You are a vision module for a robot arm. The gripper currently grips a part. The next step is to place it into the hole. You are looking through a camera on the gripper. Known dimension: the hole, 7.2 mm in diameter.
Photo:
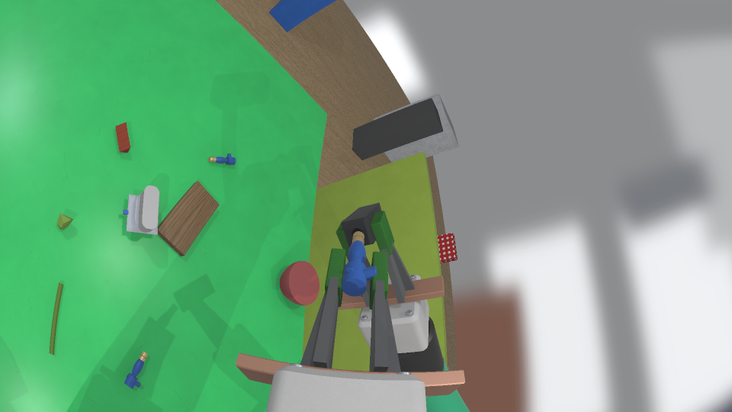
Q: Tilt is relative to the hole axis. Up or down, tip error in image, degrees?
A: Up 12°
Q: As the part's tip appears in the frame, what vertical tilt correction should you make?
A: Tip tilted down
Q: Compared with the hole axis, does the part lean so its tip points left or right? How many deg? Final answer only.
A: 13 deg left
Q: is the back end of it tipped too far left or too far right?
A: right
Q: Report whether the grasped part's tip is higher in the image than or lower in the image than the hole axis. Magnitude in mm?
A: 0.4 mm lower
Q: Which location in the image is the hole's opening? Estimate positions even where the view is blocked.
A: (357, 233)
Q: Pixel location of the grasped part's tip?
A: (358, 235)
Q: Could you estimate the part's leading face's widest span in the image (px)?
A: 11
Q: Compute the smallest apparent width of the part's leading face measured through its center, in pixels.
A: 10
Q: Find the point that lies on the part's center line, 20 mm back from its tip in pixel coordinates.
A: (356, 255)
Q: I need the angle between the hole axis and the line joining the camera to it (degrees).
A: 25
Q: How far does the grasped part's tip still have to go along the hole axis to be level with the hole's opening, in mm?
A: 2.5 mm
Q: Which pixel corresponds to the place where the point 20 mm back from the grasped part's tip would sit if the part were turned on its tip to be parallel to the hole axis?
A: (348, 248)
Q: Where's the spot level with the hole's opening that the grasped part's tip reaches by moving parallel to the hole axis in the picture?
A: (359, 234)
